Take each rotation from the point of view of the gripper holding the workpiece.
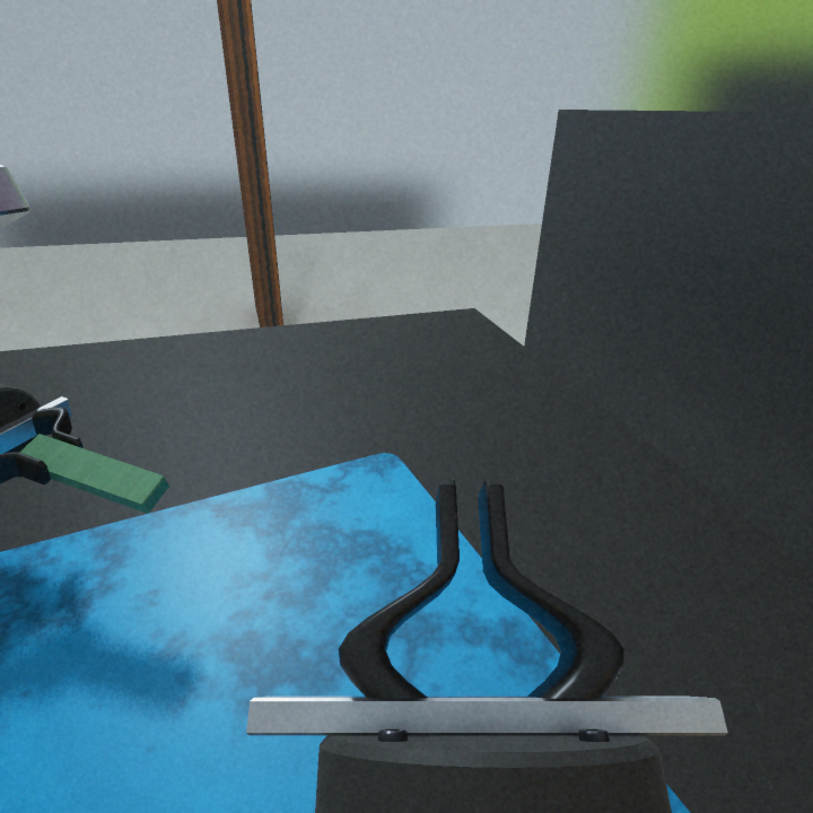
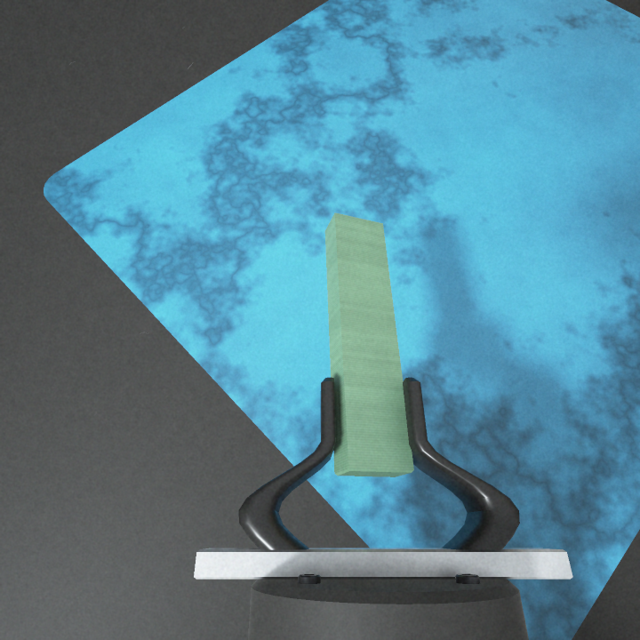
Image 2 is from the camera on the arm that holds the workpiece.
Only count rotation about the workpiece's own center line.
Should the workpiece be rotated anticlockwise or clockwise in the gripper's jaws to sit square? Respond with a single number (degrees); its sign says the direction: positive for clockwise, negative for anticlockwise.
-19

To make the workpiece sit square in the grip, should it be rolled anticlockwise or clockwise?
anticlockwise
